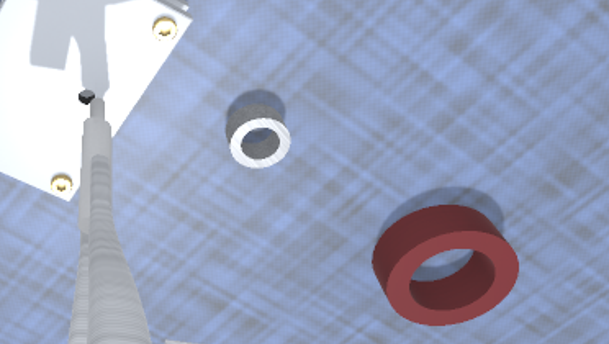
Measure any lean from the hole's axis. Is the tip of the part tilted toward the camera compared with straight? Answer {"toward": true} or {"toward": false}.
{"toward": true}
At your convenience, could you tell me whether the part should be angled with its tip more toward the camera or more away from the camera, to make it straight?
Away
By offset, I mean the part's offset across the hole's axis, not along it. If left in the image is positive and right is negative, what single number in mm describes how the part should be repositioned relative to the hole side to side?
+3.1 mm
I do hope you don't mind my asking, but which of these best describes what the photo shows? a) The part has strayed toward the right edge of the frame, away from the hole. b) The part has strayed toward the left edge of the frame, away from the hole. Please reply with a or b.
a
